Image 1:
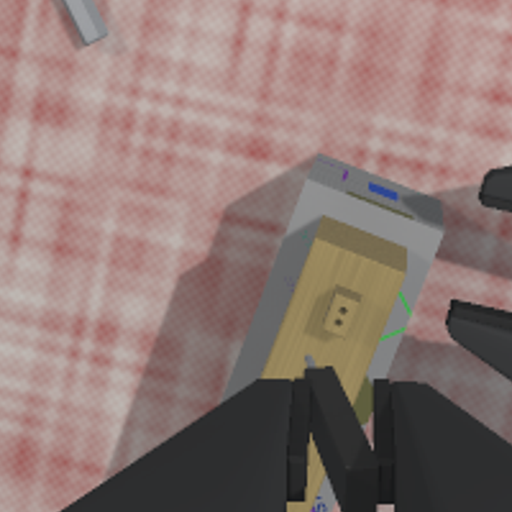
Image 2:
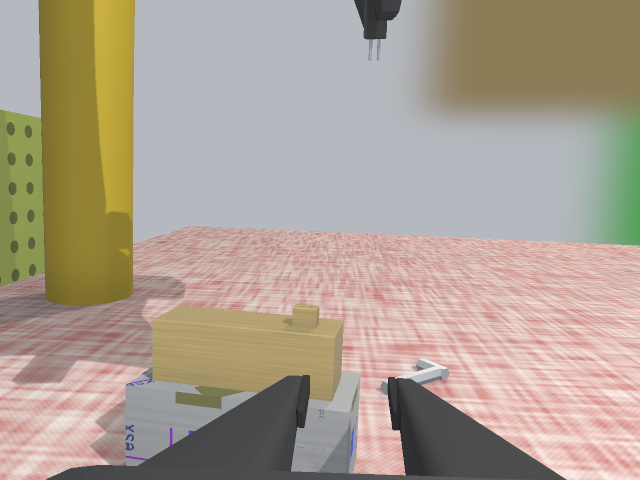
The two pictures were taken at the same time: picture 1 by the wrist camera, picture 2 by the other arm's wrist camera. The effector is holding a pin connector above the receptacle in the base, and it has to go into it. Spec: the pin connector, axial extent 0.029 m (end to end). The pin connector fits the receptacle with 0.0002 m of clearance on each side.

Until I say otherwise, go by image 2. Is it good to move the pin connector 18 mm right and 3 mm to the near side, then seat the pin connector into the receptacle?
Not yet. That move goes the wrong way. Tilt the pin connector's tail end 2° right and 17° to the far side, pivoting on its tip. Roll it 20° clockwise, as seen from its tail end. Shift the pin connector 18 mm left and 3 mm to the near side. Then guide it straight in.
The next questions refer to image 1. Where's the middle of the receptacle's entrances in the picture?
(340, 317)
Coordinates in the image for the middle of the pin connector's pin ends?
(308, 367)
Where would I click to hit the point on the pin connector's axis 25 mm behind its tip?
(353, 472)
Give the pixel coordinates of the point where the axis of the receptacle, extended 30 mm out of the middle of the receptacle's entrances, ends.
(329, 373)
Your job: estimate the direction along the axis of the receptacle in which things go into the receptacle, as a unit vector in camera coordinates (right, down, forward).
[0.11, -0.10, 0.99]
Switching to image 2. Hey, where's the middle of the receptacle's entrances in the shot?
(306, 306)
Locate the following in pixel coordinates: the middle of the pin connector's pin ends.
(374, 60)
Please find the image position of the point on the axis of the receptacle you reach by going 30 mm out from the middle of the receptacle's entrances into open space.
(309, 211)
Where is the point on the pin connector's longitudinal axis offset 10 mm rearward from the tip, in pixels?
(375, 24)
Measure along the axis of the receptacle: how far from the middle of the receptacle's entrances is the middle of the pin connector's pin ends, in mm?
76 mm
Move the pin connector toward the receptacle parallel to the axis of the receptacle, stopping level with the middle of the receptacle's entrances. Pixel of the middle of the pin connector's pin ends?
(361, 306)
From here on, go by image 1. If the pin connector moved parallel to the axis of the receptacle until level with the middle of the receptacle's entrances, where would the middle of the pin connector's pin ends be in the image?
(344, 225)
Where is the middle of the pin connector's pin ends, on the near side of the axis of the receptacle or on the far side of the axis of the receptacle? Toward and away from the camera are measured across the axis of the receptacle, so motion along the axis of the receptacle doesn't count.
Near side
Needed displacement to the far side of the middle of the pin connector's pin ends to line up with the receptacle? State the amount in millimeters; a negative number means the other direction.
18
